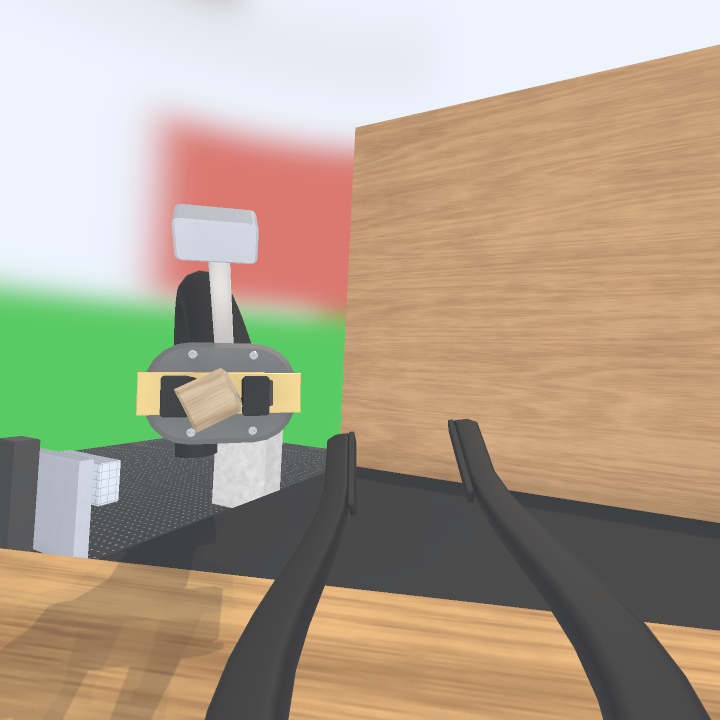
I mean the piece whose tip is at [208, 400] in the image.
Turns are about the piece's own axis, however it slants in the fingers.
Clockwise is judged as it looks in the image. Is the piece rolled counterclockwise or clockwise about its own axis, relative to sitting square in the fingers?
counterclockwise
